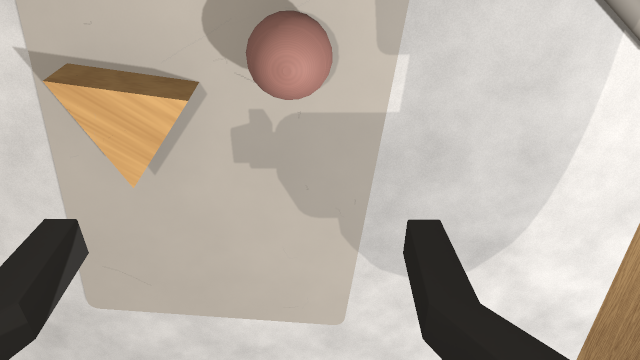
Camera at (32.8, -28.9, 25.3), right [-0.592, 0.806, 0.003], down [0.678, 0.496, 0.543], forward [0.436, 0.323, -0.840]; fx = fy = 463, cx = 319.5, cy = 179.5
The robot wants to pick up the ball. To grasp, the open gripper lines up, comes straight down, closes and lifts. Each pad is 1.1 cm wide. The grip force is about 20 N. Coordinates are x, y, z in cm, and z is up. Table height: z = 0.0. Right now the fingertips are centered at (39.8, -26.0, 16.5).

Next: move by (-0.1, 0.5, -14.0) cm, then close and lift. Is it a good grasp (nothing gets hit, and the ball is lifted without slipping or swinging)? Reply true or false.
true
